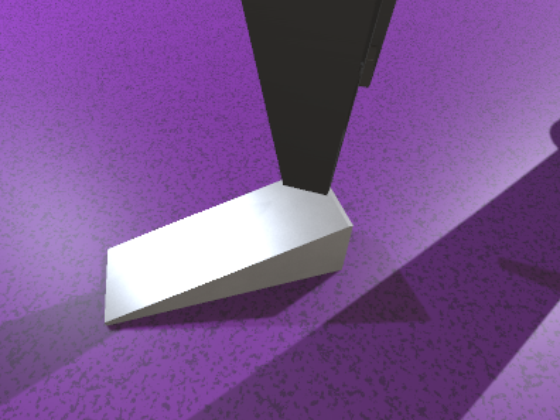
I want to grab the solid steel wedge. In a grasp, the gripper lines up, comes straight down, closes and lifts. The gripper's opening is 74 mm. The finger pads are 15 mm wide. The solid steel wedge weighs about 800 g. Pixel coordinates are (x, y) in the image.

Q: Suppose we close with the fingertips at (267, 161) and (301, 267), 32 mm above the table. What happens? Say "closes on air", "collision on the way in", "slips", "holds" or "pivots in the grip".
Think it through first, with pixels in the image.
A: Way in: clear.
Between the pads: nothing. They close 2 mm short of it.
Answer: closes on air
